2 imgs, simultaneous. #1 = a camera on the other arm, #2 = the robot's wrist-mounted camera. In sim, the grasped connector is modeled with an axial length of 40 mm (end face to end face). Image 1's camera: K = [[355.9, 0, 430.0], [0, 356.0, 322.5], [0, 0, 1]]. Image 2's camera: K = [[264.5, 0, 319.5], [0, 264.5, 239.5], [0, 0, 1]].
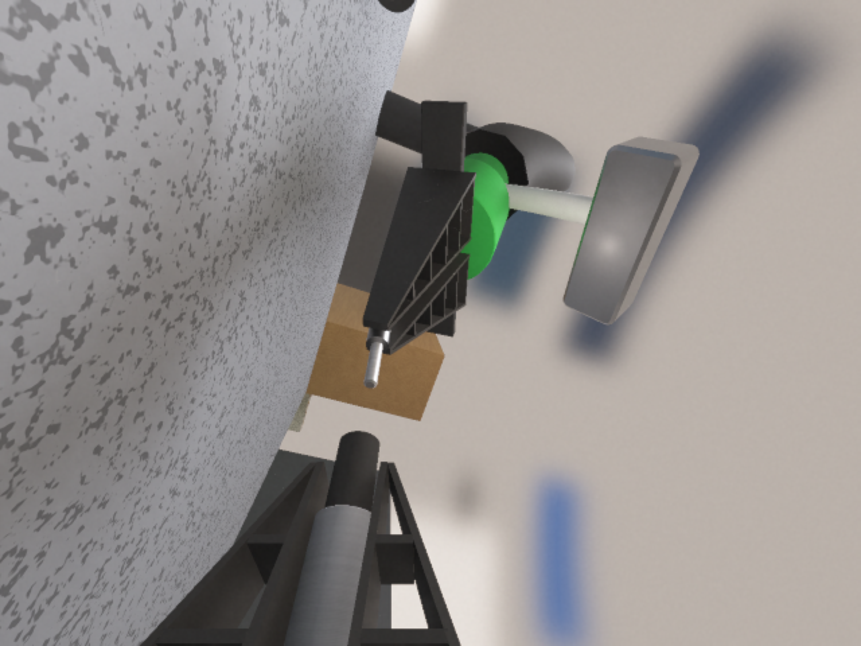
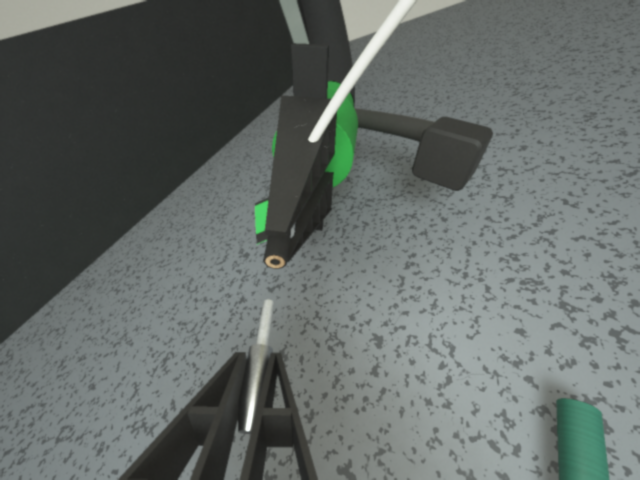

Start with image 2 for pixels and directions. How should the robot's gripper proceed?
It's lined up and straight, so push it straight in.
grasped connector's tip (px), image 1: [370, 385]
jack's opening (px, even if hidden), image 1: [360, 441]
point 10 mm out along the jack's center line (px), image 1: [365, 410]
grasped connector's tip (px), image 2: [269, 301]
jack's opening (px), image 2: [275, 261]
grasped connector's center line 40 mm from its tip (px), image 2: [247, 431]
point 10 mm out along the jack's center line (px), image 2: [271, 281]
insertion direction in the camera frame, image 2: [0.01, -0.71, 0.71]
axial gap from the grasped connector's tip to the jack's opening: 19.1 mm
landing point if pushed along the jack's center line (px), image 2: [275, 261]
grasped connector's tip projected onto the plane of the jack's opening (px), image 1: [360, 441]
